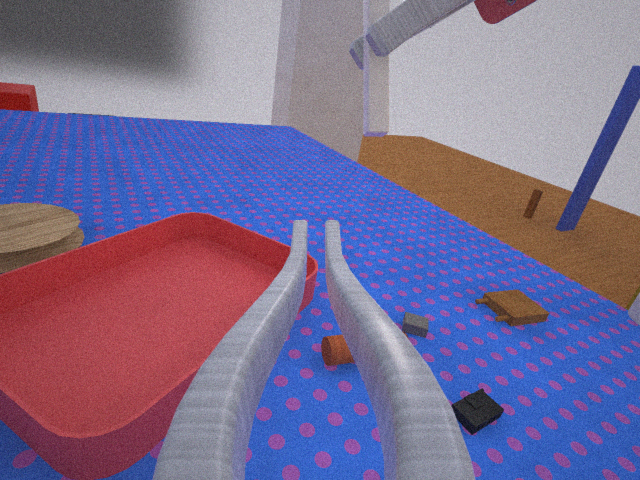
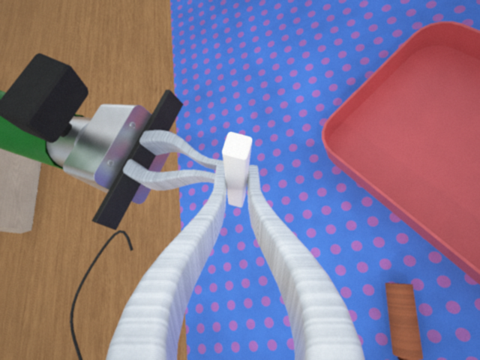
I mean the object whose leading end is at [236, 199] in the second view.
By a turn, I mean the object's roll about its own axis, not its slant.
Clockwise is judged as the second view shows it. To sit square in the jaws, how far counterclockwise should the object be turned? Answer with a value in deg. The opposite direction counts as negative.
16
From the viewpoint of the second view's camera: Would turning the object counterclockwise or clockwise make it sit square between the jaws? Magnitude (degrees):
counterclockwise, 16°
